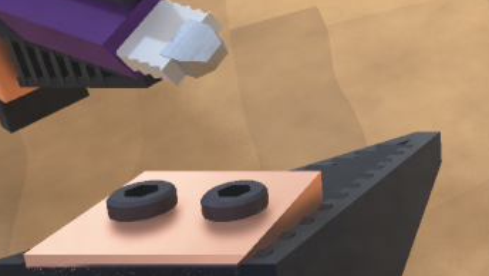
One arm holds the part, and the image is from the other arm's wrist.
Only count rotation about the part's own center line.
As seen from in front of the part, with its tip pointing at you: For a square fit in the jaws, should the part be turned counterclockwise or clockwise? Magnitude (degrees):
24 deg clockwise
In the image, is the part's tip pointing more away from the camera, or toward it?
toward
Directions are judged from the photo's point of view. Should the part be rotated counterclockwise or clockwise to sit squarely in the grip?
clockwise
